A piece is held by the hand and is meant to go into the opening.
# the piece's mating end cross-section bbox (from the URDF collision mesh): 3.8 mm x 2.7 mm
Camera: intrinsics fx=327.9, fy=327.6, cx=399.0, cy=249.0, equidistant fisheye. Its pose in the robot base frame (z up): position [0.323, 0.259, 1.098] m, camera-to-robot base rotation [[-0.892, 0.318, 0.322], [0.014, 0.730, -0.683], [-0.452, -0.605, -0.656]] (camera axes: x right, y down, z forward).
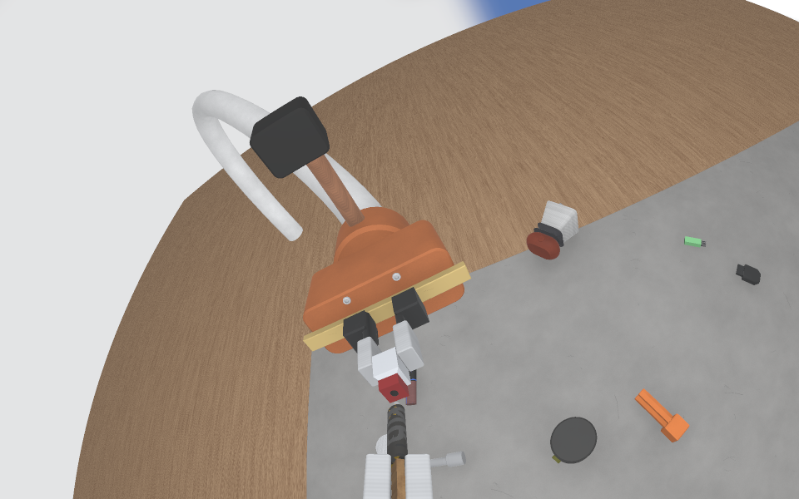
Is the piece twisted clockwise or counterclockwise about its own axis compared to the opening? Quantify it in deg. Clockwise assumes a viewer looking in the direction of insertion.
Hard to tell from this view: probably between 65° clockwise and 20° clockwise. A closer look or another angle would help.
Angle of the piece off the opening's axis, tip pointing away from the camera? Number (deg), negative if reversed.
11
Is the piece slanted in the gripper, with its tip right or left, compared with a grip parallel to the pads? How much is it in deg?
left, 1°
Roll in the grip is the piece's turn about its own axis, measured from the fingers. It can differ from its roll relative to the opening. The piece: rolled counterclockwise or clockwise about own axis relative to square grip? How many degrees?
Can't tell exactly from this view: probably between 24° clockwise and 21° counterclockwise. A closer look or another angle would help.
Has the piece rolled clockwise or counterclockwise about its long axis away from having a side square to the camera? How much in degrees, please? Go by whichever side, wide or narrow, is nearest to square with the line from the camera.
Unclear from this view: probably between 25° clockwise and 20° counterclockwise. I'd look again from closer, or from another side.
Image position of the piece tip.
(395,404)
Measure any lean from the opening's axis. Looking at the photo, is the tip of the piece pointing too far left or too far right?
It's pointing too far right.
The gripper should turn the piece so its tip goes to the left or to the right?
So the tip goes to the left.
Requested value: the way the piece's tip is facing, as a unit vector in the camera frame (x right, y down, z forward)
[-0.03, -0.25, 0.97]
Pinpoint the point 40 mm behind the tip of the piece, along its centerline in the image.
(398,476)
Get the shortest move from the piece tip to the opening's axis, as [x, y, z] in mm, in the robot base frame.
[0.0, 0.0, 0.1]
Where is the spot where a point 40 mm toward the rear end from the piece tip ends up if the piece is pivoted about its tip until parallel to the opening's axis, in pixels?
(407,485)
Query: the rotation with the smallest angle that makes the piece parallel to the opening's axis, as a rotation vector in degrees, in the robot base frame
[-11, -3, -1]
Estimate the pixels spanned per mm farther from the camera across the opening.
1.4
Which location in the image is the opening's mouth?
(394,393)
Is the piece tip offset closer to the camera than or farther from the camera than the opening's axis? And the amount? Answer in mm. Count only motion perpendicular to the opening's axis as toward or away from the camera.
0.0 mm
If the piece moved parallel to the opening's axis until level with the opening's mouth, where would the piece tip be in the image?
(394,393)
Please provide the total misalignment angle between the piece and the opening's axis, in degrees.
11°
